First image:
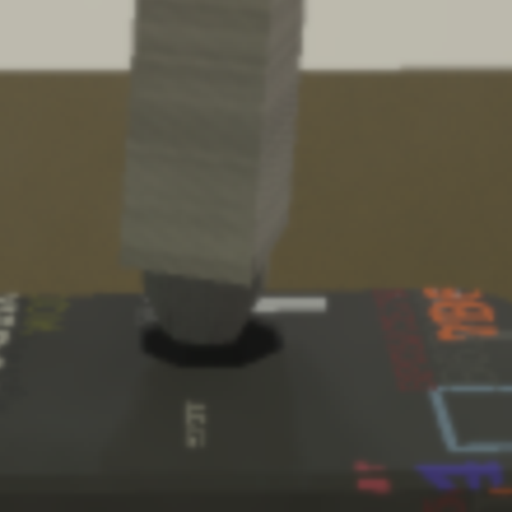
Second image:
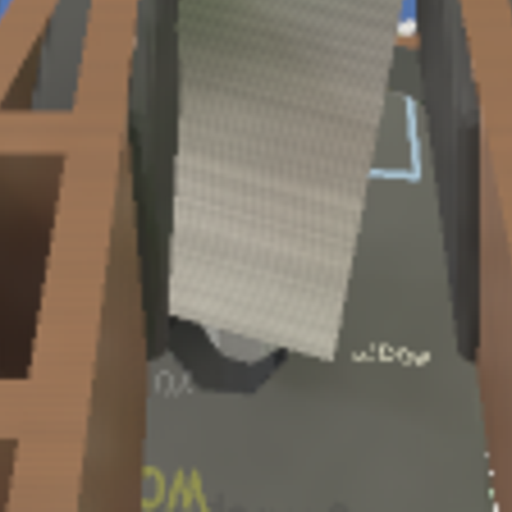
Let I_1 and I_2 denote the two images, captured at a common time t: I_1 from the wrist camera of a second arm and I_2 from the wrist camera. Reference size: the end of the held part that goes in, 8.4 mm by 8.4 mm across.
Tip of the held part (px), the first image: (201, 330)
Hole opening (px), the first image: (211, 337)
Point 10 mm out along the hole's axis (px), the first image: (206, 205)
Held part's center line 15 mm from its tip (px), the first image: (215, 125)
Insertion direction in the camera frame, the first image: [0.04, 0.98, 0.20]
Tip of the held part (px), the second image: (244, 329)
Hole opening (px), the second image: (226, 327)
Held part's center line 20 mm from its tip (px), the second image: (266, 174)
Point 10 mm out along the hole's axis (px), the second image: (240, 265)
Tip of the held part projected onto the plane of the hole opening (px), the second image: (242, 336)
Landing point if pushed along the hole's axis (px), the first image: (202, 345)
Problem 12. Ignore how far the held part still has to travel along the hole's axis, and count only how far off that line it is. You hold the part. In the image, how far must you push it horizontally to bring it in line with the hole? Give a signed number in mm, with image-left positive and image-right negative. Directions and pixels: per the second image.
+1 mm
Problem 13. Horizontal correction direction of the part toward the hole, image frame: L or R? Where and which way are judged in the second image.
L
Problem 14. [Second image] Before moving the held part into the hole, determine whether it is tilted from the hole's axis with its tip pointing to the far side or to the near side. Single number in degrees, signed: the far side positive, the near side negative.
-5
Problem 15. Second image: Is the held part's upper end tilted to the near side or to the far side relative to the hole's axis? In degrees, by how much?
5° to the far side
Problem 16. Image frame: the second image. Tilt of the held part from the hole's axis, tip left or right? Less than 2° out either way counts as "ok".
Right
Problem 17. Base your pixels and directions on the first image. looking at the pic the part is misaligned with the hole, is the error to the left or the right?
to the left
